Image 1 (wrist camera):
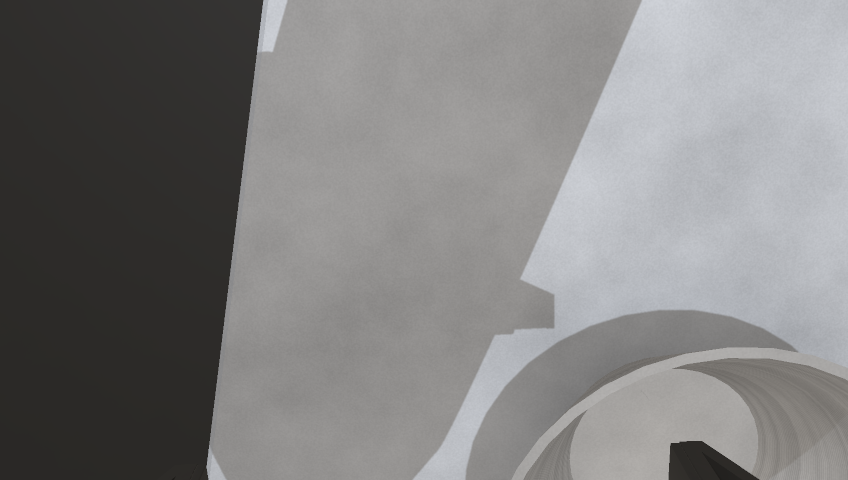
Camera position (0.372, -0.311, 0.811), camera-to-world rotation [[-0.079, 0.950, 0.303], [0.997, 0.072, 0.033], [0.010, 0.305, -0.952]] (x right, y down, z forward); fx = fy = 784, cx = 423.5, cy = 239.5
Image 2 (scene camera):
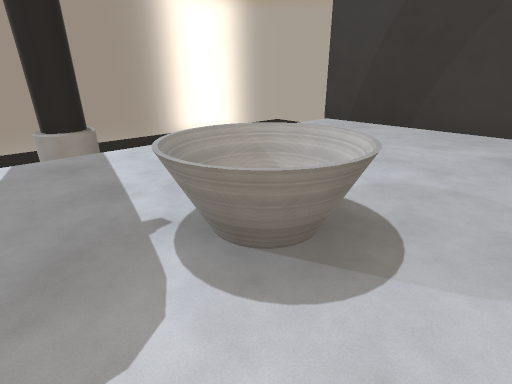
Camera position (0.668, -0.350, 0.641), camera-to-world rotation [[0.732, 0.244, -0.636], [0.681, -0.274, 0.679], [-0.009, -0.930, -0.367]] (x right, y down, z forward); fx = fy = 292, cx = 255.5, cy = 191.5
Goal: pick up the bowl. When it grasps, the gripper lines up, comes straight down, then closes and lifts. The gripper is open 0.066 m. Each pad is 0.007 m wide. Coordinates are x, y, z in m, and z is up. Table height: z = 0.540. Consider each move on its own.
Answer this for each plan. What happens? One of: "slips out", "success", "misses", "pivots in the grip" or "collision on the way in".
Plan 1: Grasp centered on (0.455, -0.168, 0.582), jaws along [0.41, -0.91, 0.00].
collision on the way in
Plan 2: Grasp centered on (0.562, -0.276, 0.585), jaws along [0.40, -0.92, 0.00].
pivots in the grip
